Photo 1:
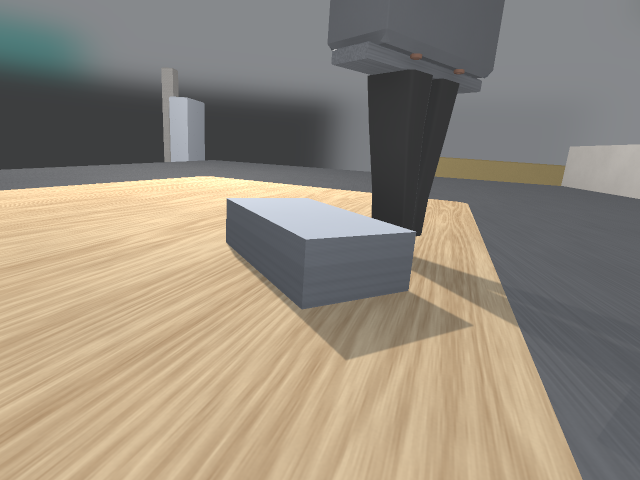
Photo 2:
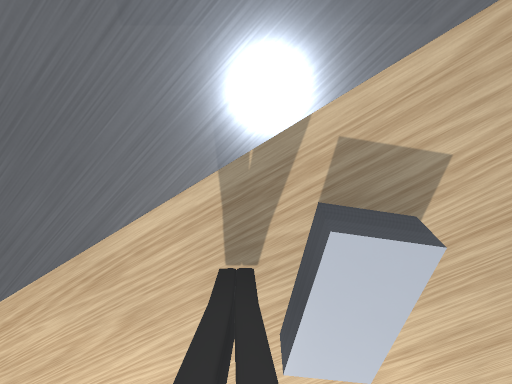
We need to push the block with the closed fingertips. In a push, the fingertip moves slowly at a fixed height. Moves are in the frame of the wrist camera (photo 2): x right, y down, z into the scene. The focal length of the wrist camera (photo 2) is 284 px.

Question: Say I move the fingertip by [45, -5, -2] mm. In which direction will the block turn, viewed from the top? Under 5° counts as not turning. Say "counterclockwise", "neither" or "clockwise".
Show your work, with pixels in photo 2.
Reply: The push goes from [237, 286] to [332, 277].
In photo 2, it goes mostly right.
The center of mass is at [346, 299].
The push's line passes above the center of mass.
Pushing right, above the center of mass, turns it clockwise.
Answer: clockwise
